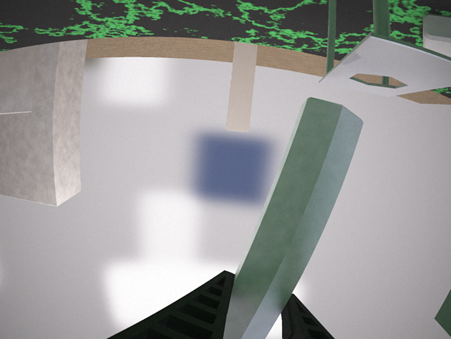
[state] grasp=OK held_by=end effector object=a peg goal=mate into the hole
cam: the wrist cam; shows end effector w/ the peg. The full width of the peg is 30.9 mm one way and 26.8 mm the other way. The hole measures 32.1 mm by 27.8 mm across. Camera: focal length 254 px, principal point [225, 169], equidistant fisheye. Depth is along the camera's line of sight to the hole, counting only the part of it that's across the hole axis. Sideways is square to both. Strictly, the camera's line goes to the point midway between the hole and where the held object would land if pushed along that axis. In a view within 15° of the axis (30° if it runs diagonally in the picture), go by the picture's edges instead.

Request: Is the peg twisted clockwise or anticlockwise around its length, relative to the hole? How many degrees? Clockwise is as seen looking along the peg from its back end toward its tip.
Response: clockwise, 3°
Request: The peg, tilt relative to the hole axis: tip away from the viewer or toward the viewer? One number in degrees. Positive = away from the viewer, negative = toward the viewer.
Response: 13
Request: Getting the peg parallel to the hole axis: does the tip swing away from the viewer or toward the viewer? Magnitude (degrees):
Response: toward, 13°
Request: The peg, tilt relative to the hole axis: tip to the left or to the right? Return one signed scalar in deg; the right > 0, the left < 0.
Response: 10
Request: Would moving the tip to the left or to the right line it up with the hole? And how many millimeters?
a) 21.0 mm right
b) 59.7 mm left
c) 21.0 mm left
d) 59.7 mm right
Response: a
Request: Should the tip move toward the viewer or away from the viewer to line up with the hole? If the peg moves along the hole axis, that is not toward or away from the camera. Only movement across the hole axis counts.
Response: away
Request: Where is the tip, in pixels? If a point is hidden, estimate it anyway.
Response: [332, 110]
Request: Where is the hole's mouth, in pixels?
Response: [378, 81]
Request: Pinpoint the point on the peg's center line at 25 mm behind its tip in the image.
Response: [314, 162]
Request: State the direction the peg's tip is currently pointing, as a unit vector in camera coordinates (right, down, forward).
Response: [0.35, -0.93, -0.10]
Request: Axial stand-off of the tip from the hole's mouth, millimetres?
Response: 19.6 mm
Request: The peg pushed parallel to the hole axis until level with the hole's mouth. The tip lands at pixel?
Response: [336, 68]
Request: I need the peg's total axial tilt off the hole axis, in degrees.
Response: 16°
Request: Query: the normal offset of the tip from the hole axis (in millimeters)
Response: 26.5 mm
